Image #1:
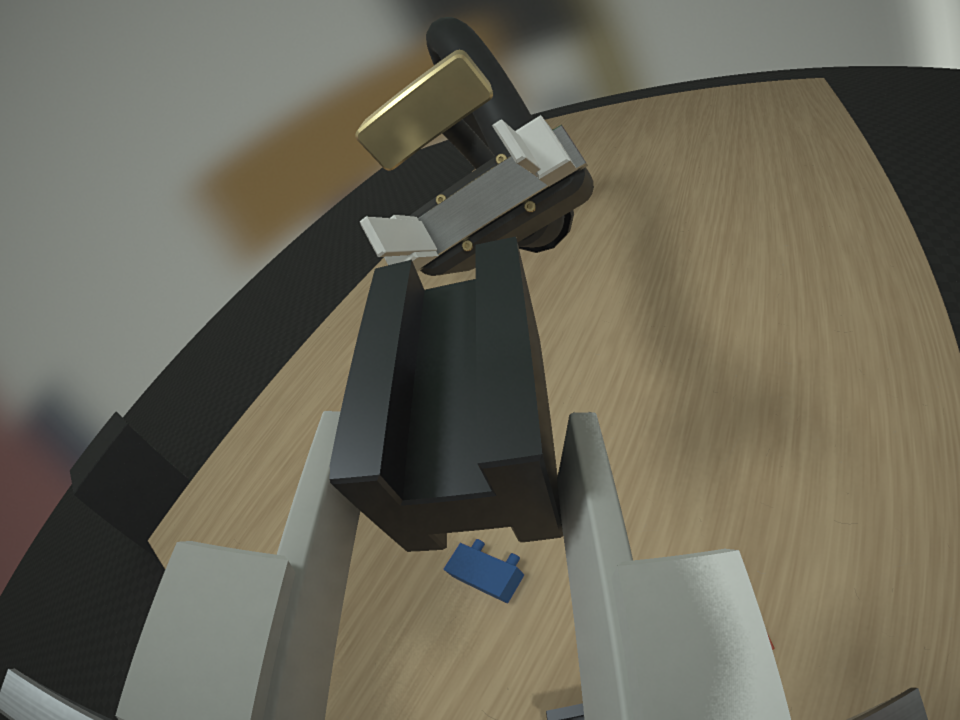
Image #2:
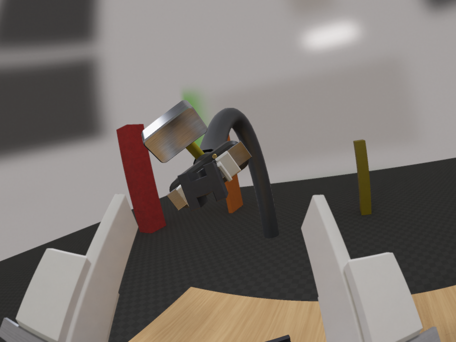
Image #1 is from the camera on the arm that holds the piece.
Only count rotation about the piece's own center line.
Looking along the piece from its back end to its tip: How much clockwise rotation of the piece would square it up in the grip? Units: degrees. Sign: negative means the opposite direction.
14.5

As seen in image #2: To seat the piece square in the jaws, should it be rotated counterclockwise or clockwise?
Counterclockwise

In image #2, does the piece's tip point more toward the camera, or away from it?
Toward
